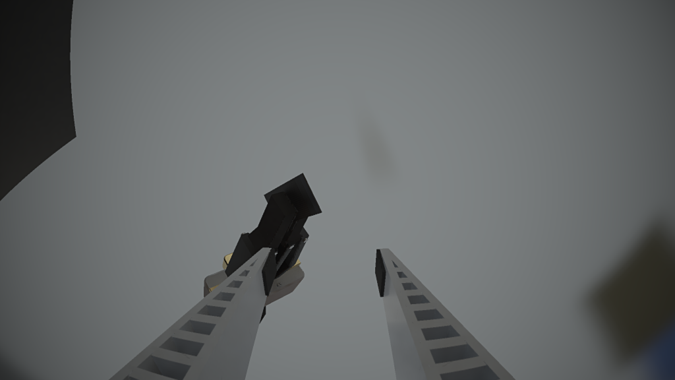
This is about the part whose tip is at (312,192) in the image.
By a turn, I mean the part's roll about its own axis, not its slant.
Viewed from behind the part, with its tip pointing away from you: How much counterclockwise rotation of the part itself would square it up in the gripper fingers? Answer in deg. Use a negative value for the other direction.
8
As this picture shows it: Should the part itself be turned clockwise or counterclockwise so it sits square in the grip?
clockwise
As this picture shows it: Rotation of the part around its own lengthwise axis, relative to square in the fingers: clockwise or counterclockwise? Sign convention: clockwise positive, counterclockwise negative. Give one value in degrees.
-8
